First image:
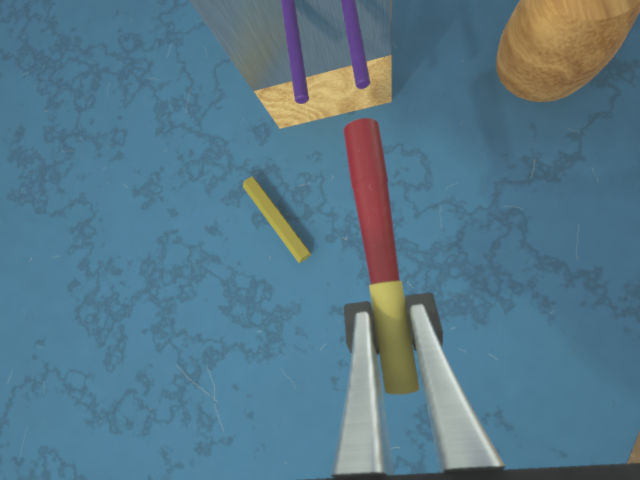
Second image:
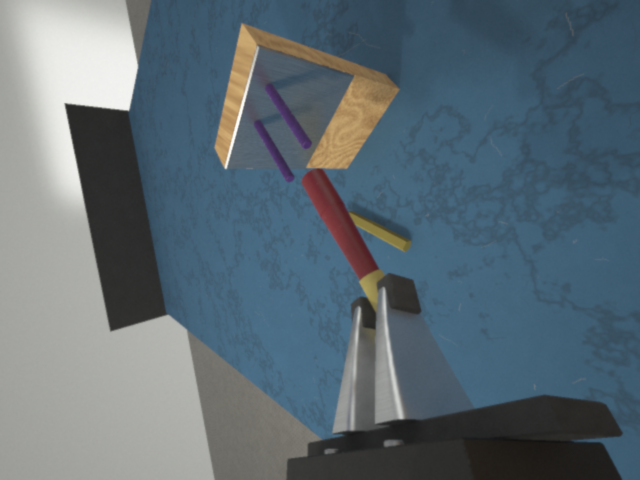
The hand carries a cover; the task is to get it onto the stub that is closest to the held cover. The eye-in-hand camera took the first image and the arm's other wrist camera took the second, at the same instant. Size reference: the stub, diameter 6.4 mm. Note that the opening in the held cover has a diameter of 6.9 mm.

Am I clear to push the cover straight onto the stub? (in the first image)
No. Shift the cover 0.004 m right and 0.006 m away from the camera. Then push it straight on.
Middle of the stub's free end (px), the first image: (363, 85)
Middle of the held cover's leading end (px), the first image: (360, 127)
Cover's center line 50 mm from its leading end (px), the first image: (380, 249)
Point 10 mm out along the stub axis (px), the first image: (367, 106)
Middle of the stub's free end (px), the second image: (307, 145)
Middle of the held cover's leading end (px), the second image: (313, 177)
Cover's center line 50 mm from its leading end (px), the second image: (357, 253)
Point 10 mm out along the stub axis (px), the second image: (315, 157)
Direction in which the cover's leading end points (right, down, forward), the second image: [-0.44, -0.81, 0.39]
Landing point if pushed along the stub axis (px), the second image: (295, 150)
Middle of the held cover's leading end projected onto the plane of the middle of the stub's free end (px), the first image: (352, 78)
